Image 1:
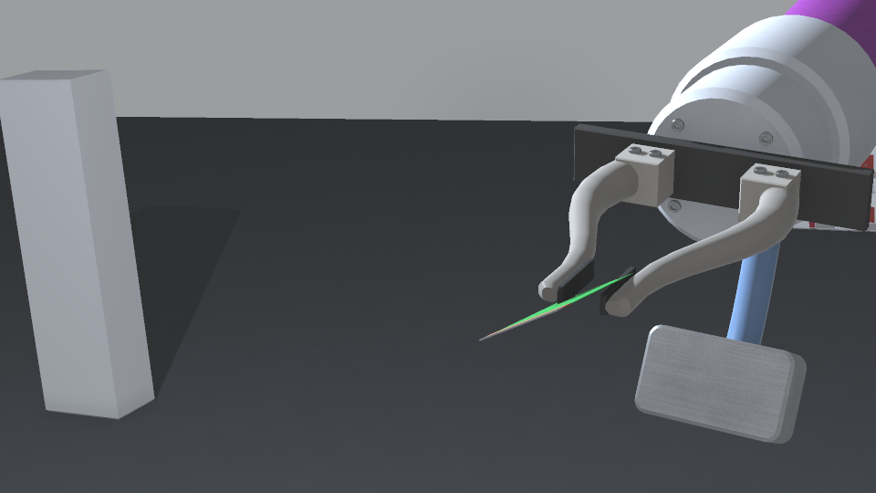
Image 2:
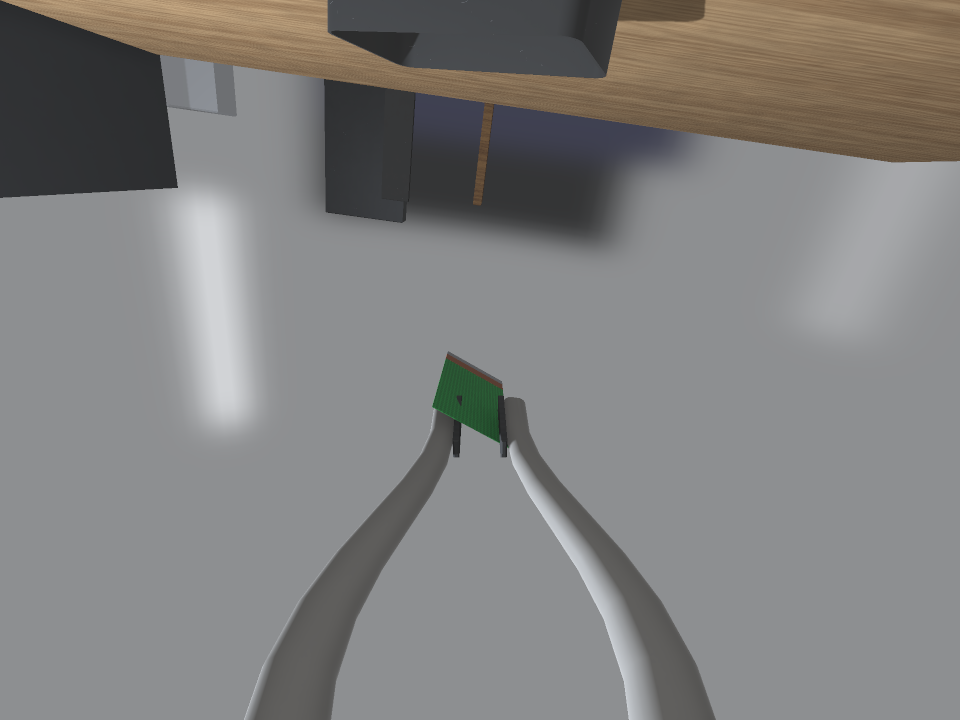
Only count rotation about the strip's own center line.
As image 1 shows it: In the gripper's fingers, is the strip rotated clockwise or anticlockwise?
anticlockwise

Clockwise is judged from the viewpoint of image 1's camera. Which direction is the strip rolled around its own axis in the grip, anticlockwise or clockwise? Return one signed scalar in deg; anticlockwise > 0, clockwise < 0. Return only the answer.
31

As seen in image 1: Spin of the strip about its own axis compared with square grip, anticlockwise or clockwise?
anticlockwise

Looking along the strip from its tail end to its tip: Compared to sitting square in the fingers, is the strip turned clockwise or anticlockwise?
clockwise
